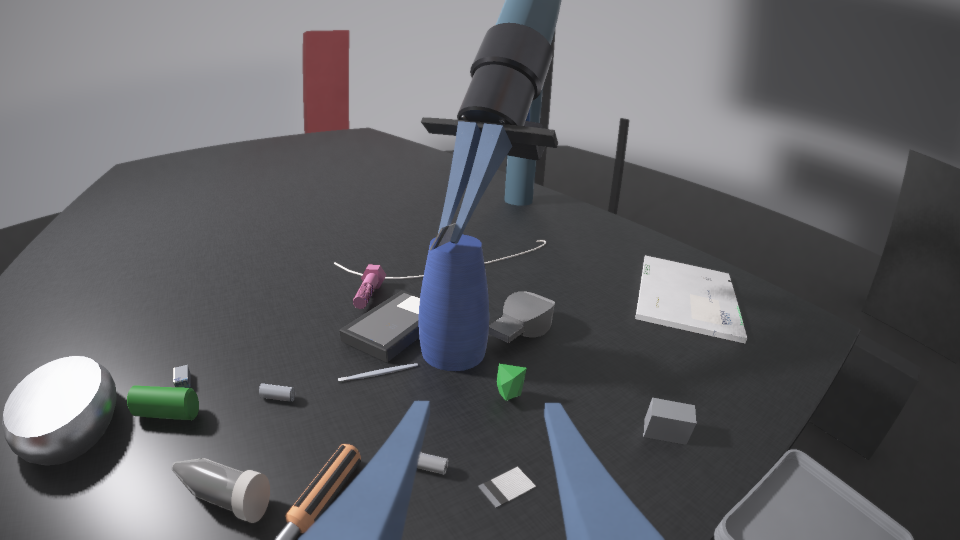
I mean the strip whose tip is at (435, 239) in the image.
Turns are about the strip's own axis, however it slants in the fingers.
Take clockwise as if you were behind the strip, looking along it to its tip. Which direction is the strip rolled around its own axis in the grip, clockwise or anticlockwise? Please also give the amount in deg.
anticlockwise, 26.2°
